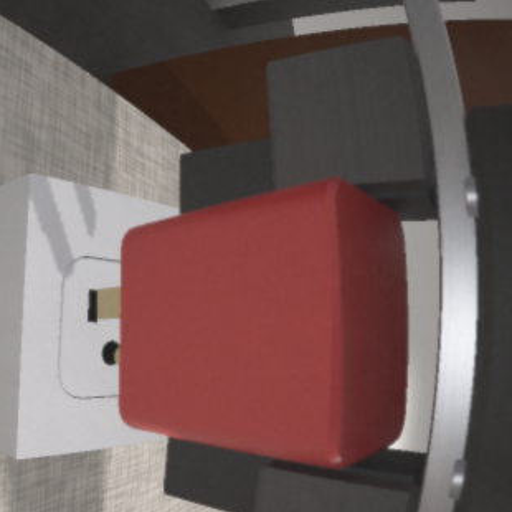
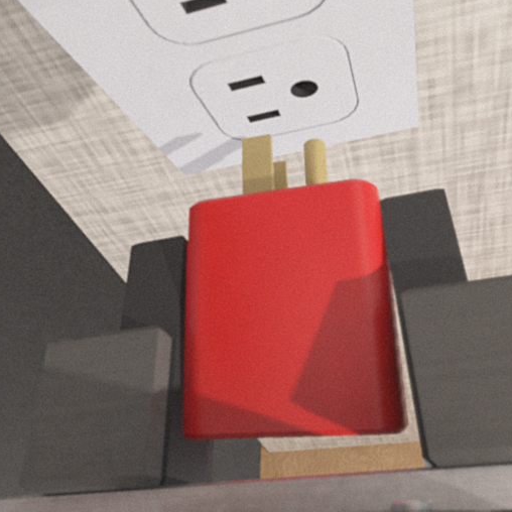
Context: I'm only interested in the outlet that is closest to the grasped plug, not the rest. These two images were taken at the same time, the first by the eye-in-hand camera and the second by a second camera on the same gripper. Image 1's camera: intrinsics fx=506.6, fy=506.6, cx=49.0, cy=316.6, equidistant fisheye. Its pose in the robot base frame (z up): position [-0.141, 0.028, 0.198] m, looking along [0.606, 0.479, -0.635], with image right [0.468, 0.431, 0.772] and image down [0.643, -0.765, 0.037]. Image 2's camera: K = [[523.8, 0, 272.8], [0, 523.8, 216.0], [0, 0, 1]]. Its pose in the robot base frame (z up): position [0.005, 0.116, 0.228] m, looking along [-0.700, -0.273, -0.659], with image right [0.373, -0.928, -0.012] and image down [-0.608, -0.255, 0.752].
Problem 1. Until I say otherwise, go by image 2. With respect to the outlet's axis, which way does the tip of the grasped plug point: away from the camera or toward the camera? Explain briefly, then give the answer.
Tip at [287, 146]
50 mm back along its center line: [299, 385]
If it were straight, that would be at [311, 383]
The difference has a component of 1.3 px away from the camera
At about 0.58 px/mm, that's 1.3 / 0.58 = 2.2 mm
Its rear end leans asin(2.2 / 50) = 3° that way, so its tip points toward the camera
Final answer: Toward
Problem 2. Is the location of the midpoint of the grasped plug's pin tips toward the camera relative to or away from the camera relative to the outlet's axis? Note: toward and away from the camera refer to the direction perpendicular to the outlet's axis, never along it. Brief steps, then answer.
Image 2: tip at [287, 146], outlet at [278, 95]
Image 1: tip at [122, 329], outlet at [112, 328]
Let g be the gap along the axis, d the offset away from image 2's camera, and s the offset to the right in image 2
s ≈ 1.0 mm
In image 2 it looks 11.2 mm out along the axis: 0.8 g + 0.6 d = 11.2
In image 1 it looks 2.1 mm out along the axis: 0.64 g - 0.76 d - 0.14 s = 2.1
Solving: g = 9.9 mm, d = 5.4 mm
Final answer: Away
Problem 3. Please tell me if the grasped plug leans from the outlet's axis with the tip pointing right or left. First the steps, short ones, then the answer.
Tip at [287, 146]
50 mm back along its center line: [299, 385]
If it were straight, that would be at [311, 383]
The difference has a component of 12.7 px left
At about 5.46 px/mm, that's 12.7 / 5.46 = 2.3 mm
Its rear end leans asin(2.3 / 50) = 3° that way, so its tip points right
Final answer: Right
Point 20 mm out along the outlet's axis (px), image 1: [173, 332]
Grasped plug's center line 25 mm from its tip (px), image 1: [208, 327]
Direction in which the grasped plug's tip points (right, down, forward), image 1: [-0.51, 0.03, 0.86]
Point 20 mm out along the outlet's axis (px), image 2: [285, 176]
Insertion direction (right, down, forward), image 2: [-0.08, -0.91, 0.40]
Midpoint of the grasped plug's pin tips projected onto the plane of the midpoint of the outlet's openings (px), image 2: [284, 109]
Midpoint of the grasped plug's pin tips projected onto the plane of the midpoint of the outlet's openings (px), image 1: [94, 327]
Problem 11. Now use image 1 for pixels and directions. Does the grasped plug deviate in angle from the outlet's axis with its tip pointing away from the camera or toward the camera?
Away
